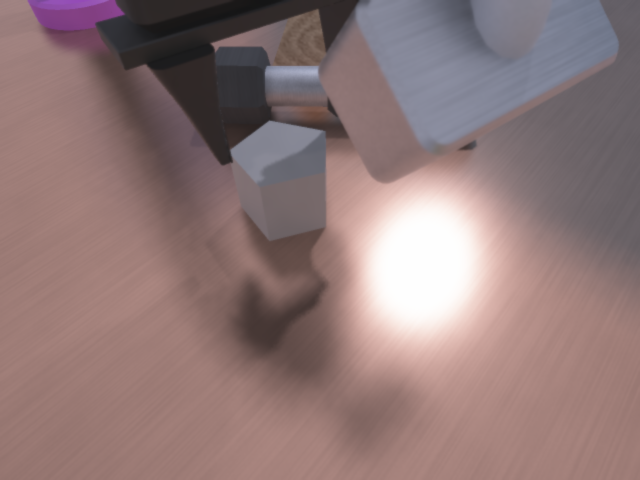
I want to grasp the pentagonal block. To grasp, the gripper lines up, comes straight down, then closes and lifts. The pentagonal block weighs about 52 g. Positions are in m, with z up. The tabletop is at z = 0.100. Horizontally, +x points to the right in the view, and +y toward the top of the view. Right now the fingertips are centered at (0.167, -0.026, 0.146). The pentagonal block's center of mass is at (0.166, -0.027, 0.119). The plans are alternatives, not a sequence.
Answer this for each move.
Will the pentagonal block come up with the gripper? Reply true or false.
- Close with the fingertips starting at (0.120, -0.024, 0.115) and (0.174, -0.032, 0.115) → false
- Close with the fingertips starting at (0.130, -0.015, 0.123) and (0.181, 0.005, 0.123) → false
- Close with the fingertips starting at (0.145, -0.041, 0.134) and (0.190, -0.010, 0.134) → true
